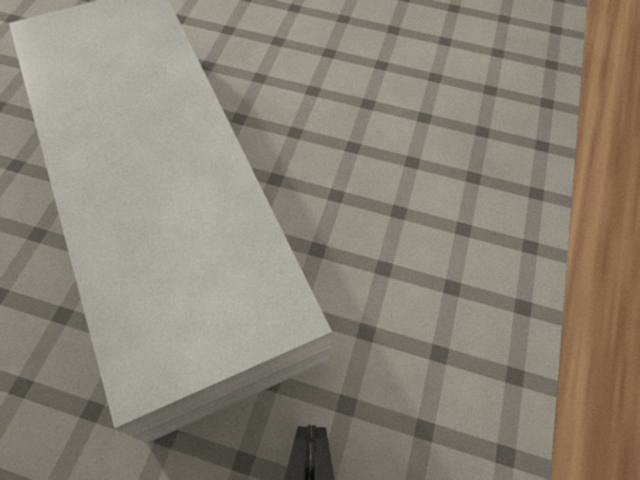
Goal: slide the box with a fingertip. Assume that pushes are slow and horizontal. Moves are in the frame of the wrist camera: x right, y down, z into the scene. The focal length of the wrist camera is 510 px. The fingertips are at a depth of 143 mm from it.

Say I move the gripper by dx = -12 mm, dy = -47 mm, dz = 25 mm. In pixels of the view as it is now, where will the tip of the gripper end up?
(275, 271)

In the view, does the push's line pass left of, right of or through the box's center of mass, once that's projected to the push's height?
Right of it

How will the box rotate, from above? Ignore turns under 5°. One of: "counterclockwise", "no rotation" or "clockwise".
counterclockwise

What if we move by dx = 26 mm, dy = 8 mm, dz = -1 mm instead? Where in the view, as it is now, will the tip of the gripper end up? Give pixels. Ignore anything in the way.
(406, 474)
